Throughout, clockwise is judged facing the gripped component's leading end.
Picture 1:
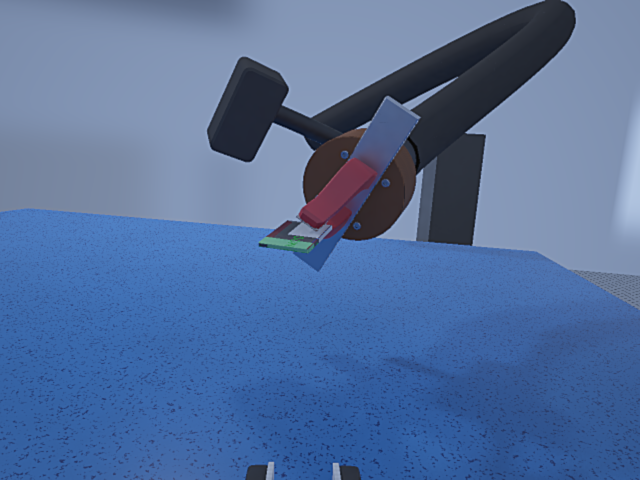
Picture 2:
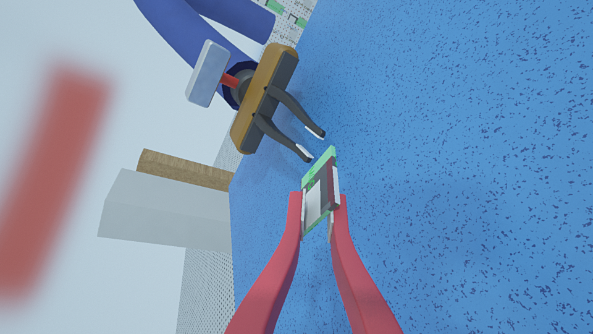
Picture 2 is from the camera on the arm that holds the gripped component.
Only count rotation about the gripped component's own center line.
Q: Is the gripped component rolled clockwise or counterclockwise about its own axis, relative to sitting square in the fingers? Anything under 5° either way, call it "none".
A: counterclockwise
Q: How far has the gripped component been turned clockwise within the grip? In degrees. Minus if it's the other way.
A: -31
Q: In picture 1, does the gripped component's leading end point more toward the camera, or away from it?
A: toward
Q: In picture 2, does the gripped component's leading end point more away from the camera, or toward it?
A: away
